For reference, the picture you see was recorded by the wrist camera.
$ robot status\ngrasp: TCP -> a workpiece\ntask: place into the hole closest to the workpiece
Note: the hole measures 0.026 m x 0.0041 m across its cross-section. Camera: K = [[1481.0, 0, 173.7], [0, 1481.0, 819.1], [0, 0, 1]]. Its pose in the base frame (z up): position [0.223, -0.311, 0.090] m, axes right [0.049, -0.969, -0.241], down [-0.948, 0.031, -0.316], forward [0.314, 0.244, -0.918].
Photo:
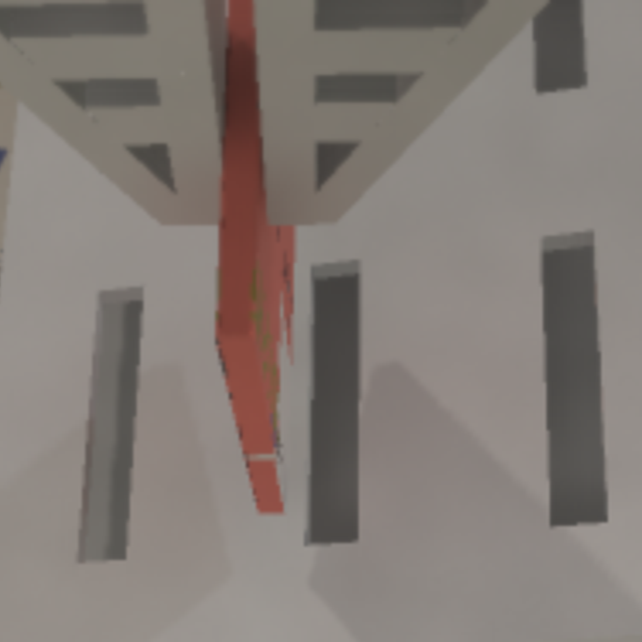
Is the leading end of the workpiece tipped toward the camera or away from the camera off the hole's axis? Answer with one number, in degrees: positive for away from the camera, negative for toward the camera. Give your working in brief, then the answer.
Leading end at (277, 358)
30 mm back along its center line: (244, 144)
If it were straight, that would be at (184, 41)
The difference has a component of 102.8 px toward the camera
At about 13.52 px/mm, that's 102.8 / 13.52 = 7.6 mm
Its top leans asin(7.6 / 30) = 15° that way, so its leading end points away from the camera
Final answer: +15

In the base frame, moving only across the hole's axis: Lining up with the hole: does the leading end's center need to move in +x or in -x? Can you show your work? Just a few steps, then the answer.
Move right ≈ 3.3 mm, along [0.24, -0.97, 0.00]
Move away from the camera ≈ 0.0 mm, along [0.97, 0.24, 0.00]
x: 3.3 × 0.24 + 0.0 × 0.97 = 0.8 mm
Final answer: +x

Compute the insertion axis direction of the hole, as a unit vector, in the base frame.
[0.00, 0.00, -1.00]

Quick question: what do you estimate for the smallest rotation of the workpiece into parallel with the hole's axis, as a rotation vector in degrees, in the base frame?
[-7, 13, 0]

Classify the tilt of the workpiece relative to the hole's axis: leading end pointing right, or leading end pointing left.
Left

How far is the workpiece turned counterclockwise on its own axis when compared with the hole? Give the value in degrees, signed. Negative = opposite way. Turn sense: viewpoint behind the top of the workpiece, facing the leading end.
-2

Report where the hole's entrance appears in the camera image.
(333, 398)

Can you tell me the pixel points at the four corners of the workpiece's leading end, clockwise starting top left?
(269, 206), (296, 205), (286, 514), (258, 514)

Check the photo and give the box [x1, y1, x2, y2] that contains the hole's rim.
[304, 259, 360, 545]

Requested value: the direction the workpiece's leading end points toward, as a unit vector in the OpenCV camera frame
[0.13, 0.09, 0.99]

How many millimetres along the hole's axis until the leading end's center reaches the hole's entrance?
6.9 mm

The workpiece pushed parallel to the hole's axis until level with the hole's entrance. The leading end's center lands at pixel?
(292, 410)
